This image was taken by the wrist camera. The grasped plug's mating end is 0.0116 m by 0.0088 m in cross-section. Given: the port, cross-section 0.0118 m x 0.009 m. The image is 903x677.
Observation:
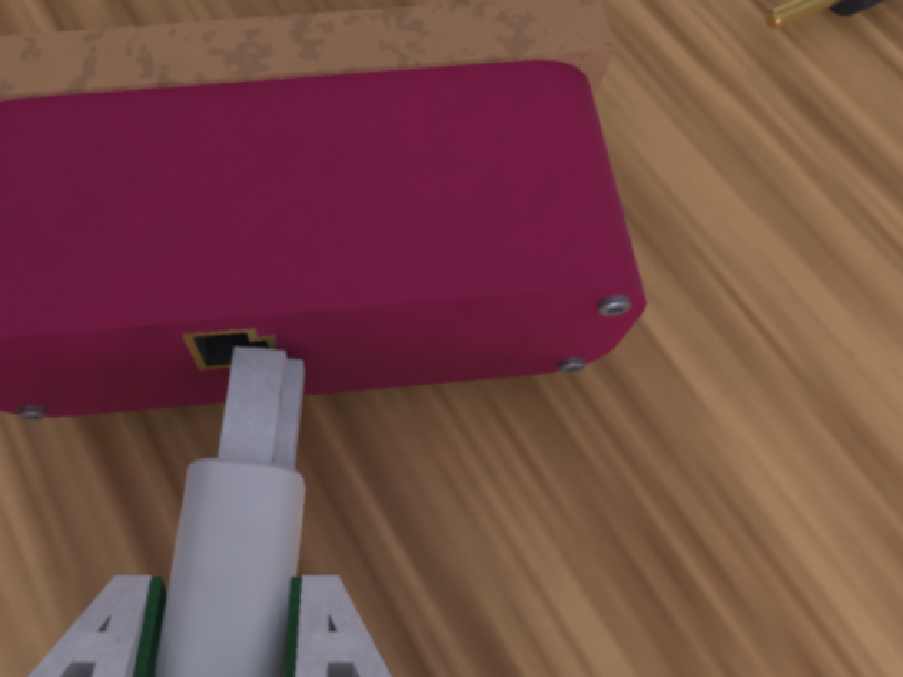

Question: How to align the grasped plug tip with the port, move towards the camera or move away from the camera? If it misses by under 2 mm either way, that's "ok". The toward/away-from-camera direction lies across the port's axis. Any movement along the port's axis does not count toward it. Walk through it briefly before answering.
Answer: Tip at (263, 361), port at (225, 350)
Gap along the axis ≈ 0.7 mm
Pushed straight in, it lands at (263, 356)
Its miss has a component of 8.8 px away from the camera
Scale that way ≈ 2.51 px/mm
Offset = 8.8 / 2.51 = 3.5 mm
Final answer: towards
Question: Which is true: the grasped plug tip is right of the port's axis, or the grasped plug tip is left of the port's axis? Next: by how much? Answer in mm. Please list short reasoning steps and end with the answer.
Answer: Tip at (263, 361), port at (225, 350)
Gap along the axis ≈ 0.7 mm
Pushed straight in, it lands at (263, 356)
Its miss has a component of 37.6 px right
Scale that way ≈ 7.55 px/mm
Offset = 37.6 / 7.55 = 5.0 mm
Final answer: right, 5.0 mm
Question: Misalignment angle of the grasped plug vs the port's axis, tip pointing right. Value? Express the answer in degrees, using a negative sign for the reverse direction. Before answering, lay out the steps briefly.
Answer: Tip at (263, 361)
30 mm back along its center line: (232, 599)
If it were straight, that would be at (275, 599)
The difference has a component of 43.6 px left
At about 8.4 px/mm, that's 43.6 / 8.4 = 5.2 mm
Its tail end leans asin(5.2 / 30) = 10° that way, so its tip points right
Final answer: 10
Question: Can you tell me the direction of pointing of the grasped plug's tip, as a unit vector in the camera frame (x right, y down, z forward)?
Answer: [0.08, -0.89, 0.45]
